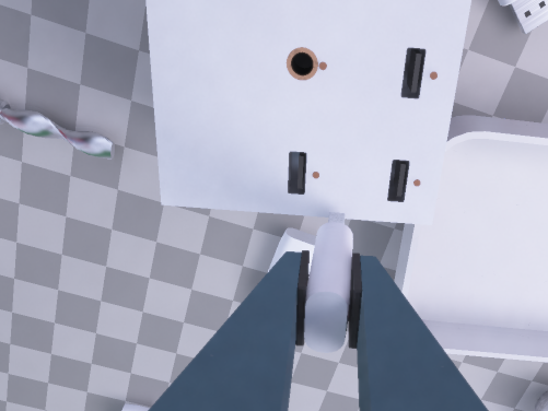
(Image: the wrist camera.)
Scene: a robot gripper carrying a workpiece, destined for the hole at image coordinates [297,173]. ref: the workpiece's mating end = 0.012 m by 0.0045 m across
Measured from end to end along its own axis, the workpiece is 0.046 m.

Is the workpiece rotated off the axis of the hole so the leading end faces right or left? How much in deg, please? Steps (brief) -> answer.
Leading end at (336, 231)
30 mm back along its center line: (329, 284)
If it were straight, that would be at (335, 284)
The difference has a component of 5.3 px left
At about 4.12 px/mm, that's 5.3 / 4.12 = 1.3 mm
Its back end leans asin(1.3 / 30) = 2° that way, so its leading end points right
Answer: right, 2°
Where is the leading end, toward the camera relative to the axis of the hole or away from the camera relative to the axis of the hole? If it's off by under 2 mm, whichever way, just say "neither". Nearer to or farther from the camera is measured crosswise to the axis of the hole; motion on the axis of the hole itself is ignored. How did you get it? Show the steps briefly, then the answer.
Leading end at (336, 231), hole at (297, 173)
Gap along the axis ≈ 2.0 mm
Pushed straight in, it lands at (336, 228)
Its miss has a component of 51.0 px away from the camera
Scale that way ≈ 3.25 px/mm
Offset = 51.0 / 3.25 = 15.7 mm
Answer: away
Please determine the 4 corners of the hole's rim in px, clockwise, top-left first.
(289, 151), (307, 152), (304, 194), (287, 193)
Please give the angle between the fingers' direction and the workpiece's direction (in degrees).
2°
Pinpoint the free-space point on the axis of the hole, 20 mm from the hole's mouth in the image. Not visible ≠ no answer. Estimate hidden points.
(291, 201)
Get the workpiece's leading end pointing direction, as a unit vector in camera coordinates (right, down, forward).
[0.04, -0.48, 0.88]
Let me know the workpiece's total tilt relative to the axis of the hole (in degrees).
2°
